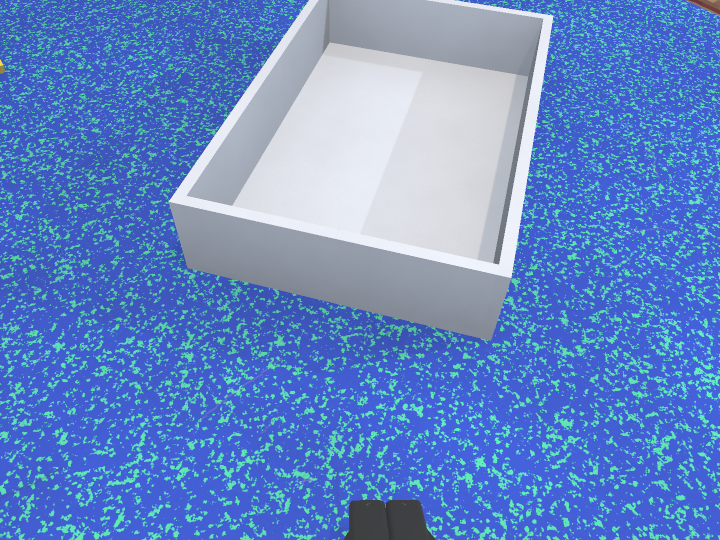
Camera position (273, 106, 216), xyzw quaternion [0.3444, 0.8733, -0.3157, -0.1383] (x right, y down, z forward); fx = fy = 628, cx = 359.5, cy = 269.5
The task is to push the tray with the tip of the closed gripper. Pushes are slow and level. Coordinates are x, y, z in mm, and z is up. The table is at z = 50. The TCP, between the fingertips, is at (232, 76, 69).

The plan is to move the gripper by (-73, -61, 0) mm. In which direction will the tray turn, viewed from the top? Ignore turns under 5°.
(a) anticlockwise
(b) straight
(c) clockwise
b

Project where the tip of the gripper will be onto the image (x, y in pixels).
(411, 225)
